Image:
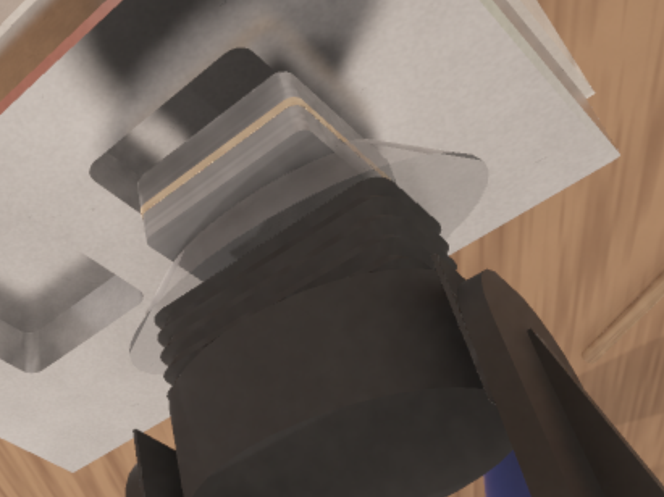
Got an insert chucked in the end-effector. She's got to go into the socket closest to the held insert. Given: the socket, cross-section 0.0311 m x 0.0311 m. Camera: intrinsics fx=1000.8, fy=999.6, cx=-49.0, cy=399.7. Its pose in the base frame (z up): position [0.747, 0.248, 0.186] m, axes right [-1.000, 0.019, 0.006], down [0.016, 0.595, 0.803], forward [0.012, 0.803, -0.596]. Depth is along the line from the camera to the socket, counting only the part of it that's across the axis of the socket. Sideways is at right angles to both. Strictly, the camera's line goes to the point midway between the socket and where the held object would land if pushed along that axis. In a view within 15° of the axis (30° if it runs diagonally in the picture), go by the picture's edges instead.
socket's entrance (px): (220, 161)
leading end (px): (260, 168)
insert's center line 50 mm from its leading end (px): (332, 433)
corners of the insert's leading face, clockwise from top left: (137, 178), (282, 67), (384, 159), (241, 252)
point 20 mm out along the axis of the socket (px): (243, 251)
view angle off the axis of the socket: 42°
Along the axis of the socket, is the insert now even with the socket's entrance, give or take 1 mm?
yes
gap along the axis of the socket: 0.8 mm
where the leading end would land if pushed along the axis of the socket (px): (259, 165)
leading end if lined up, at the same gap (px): (221, 165)
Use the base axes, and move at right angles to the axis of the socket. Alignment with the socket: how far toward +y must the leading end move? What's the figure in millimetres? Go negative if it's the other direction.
-0.9
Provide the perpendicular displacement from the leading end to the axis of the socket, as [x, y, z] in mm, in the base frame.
[6.3, -0.9, 0.0]
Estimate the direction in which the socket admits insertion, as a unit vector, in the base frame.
[0.00, 0.00, -1.00]
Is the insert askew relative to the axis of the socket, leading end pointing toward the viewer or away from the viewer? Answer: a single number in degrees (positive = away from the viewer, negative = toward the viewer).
-2
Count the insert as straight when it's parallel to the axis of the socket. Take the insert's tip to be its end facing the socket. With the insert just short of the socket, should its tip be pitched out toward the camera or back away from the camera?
Back away from the camera
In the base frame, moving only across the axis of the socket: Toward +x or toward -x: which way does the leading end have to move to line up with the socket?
+x
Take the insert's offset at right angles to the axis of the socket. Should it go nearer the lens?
Yes
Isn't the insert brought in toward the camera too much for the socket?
No
